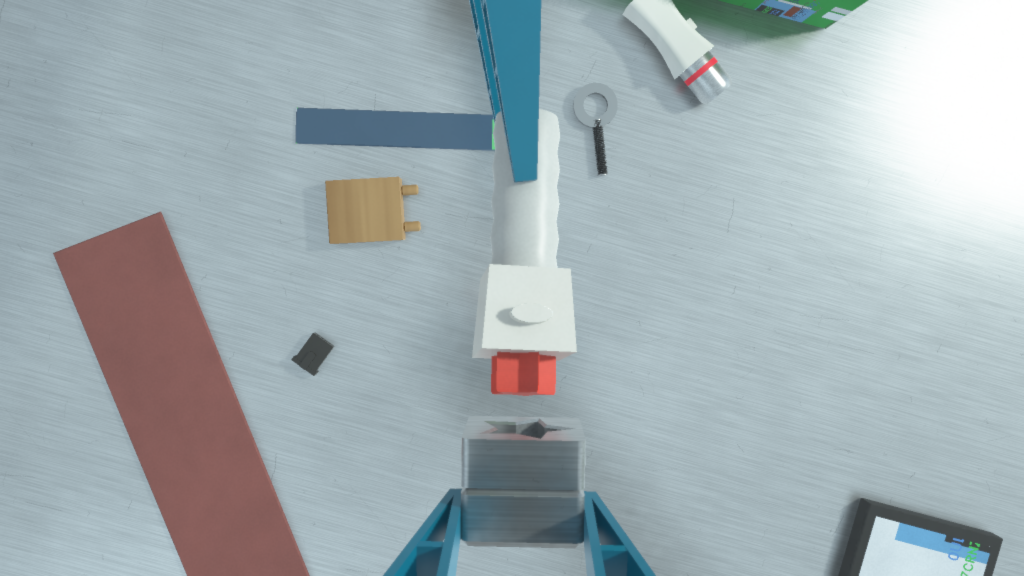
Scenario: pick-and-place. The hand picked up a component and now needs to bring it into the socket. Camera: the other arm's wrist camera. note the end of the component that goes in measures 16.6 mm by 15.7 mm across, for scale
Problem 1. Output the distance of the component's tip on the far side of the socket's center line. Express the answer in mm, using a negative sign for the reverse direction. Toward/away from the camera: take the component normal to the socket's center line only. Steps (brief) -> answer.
Leading end at (521, 393), socket at (523, 427)
Gap along the axis ≈ 5.2 mm
Pushed straight in, it lands at (521, 414)
Its miss has a component of 13.0 px further from the camera
Scale that way ≈ 0.82 px/mm
Offset = 13.0 / 0.82 = 15.9 mm
Final answer: 15.9
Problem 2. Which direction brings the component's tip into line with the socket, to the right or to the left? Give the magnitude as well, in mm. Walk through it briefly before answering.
Leading end at (521, 393), socket at (523, 427)
Gap along the axis ≈ 5.2 mm
Pushed straight in, it lands at (521, 414)
Its miss has a component of 3.0 px to the left
Scale that way ≈ 4.16 px/mm
Offset = 3.0 / 4.16 = 0.7 mm
Final answer: right, 0.7 mm
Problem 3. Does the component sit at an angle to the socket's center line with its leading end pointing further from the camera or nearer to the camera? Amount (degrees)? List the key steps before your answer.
If it were straight, the component would be seen about 81° from end-on
It's seen about 94° from end-on
Its rear end leans 94 - 81 = 13° further from the camera, so its leading end points nearer to the camera
Final answer: nearer, 13°
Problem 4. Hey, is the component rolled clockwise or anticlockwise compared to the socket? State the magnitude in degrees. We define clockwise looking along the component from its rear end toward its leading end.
anticlockwise, 10°
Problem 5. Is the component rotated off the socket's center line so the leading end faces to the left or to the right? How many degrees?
0°
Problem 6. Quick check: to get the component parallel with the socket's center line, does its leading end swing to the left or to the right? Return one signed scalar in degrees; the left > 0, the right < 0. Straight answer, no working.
0
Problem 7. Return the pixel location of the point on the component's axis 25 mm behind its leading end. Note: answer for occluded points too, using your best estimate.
(523, 295)
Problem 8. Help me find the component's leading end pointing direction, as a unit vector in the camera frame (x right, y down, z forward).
[-0.02, 0.98, -0.19]
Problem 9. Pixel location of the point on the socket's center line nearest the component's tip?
(524, 405)
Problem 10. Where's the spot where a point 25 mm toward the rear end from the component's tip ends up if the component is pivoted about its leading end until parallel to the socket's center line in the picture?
(523, 293)
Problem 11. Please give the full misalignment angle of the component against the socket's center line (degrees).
13°
